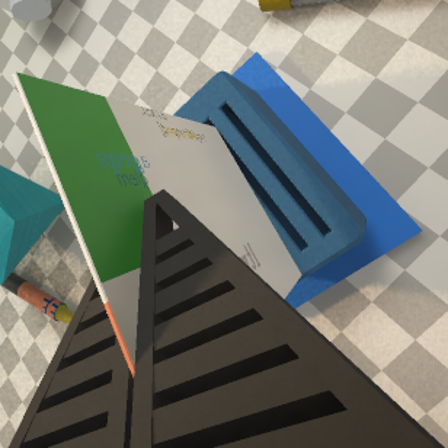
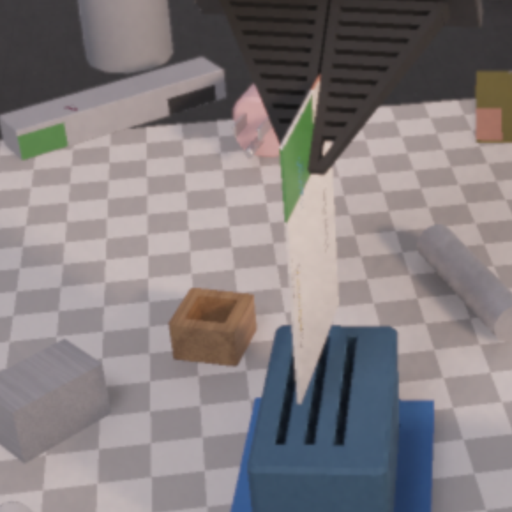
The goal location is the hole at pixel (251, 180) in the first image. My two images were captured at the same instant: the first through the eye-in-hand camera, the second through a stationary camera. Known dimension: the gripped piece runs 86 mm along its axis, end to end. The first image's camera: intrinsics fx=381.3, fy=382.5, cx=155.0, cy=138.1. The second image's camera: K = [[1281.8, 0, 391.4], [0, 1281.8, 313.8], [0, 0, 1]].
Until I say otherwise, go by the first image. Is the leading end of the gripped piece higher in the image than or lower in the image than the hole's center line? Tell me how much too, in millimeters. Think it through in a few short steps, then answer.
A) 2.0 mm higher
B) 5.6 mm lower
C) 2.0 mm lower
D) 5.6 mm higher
Tip at (254, 196), hole at (251, 180)
Gap along the axis ≈ 9.1 mm
Pushed straight in, it lands at (261, 194)
Its miss has a component of 16.2 px toward the bottom of the picture
Scale that way ≈ 2.89 px/mm
Offset = 16.2 / 2.89 = 5.6 mm
Answer: B
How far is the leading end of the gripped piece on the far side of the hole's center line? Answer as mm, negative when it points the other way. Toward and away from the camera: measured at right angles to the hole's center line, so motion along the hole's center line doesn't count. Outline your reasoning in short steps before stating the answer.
The first image: tip at (254, 196), hole at (251, 180)
The second image: tip at (319, 351), hole at (318, 386)
Let g be the gap along the axis, d the offset away from the first image's camera, and s the offset downward in the first image
s ≈ 5.6 mm
In the first image it looks -0.5 mm out along the axis: 0.28 g + 0.96 d - 0.07 s = -0.5
In the second image it looks 10.9 mm out along the axis: 0.79 g - 0.37 d + 0.49 s = 10.9
Solving: g = 9.0 mm, d = -2.7 mm
Answer: -2.7
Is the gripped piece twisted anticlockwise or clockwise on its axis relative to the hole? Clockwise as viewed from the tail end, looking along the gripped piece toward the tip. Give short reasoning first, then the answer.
Across its tip, its midline runs from (216, 131) to (298, 271)
Matched to the hole, that would run from (209, 136) to (307, 265)
So it's rolled about 8° clockwise
Answer: Clockwise
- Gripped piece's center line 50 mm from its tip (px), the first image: (190, 209)
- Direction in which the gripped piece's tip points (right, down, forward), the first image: [0.50, 0.07, 0.86]
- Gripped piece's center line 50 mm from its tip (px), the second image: (311, 215)
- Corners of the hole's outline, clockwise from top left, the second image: (321, 334), (330, 335), (314, 443), (304, 443)
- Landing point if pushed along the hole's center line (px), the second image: (320, 374)
